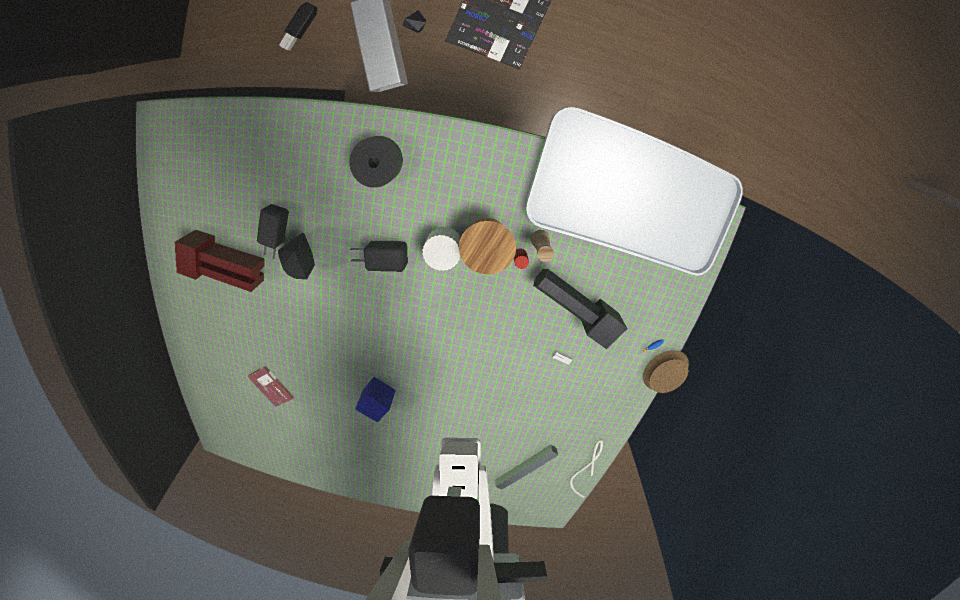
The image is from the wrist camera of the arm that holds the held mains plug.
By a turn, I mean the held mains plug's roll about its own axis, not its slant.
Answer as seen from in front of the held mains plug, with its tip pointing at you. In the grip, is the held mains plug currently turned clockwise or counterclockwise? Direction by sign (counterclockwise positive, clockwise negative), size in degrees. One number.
0

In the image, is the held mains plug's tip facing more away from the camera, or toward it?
away
